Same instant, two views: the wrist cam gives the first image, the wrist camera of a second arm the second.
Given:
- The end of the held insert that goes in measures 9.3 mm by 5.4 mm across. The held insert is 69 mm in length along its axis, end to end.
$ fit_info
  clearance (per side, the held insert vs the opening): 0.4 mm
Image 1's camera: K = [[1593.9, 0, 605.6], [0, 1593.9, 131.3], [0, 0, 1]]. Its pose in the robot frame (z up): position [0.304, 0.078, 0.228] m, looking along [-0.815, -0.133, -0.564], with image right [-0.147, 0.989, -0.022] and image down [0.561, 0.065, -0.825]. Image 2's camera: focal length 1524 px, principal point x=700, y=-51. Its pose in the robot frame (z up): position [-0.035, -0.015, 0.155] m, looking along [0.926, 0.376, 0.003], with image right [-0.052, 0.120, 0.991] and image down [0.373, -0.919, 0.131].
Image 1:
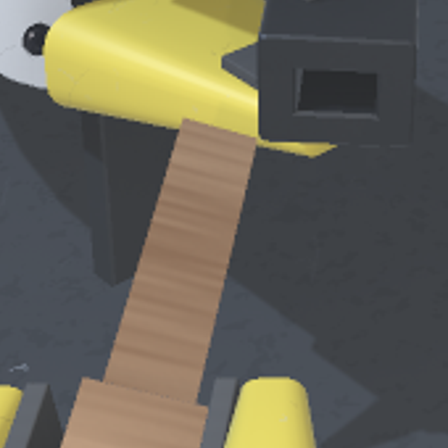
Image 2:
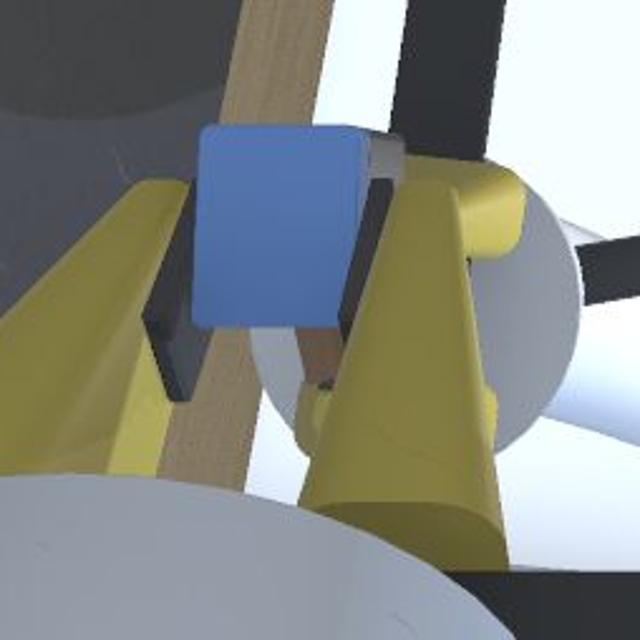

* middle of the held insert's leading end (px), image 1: x=215, y=144
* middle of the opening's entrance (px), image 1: x=336, y=93
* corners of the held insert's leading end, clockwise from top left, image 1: x=183, y=117, x=257, y=138, x=246, y=171, x=173, y=151
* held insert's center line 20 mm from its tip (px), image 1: x=187, y=249
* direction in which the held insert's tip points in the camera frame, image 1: [-0.04, -0.59, 0.81]
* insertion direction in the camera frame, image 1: [-0.08, -0.54, 0.84]
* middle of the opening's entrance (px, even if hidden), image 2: x=332, y=221
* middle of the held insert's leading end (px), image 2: x=321, y=340
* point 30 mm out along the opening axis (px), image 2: x=386, y=217
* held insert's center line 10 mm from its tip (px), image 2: x=335, y=336
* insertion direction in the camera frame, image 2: [0.00, -0.16, -0.99]
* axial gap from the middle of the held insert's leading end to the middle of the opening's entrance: 8.6 mm
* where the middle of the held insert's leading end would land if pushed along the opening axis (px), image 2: x=302, y=348
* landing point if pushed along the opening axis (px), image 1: x=223, y=107

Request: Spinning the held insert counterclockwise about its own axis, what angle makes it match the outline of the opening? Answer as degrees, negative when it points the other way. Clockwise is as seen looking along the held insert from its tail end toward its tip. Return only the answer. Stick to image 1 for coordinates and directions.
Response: 16

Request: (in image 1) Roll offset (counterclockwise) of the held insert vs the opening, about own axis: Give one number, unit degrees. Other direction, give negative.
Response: -16

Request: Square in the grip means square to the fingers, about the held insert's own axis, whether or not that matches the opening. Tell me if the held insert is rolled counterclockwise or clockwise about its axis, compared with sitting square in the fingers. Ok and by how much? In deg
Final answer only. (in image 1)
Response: 22° clockwise

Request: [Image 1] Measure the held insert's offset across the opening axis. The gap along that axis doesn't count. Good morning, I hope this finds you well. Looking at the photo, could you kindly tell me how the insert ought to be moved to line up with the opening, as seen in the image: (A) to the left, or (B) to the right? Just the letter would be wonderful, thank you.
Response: B

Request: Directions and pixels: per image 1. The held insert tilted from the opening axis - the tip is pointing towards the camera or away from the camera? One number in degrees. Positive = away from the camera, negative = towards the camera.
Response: -4

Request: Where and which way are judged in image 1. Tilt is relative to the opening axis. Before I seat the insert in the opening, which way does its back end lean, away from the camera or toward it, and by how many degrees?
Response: Away from the camera, by 4 degrees.

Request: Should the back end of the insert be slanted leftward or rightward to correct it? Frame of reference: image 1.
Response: It should be slanted rightward.

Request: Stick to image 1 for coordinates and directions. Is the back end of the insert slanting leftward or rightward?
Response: It slants leftward.

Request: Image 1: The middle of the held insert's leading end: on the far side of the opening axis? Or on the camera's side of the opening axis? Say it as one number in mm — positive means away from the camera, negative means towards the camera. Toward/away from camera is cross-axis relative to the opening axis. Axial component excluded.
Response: 5.0

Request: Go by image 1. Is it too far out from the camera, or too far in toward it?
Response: Too far out from the camera, 5.0 mm.
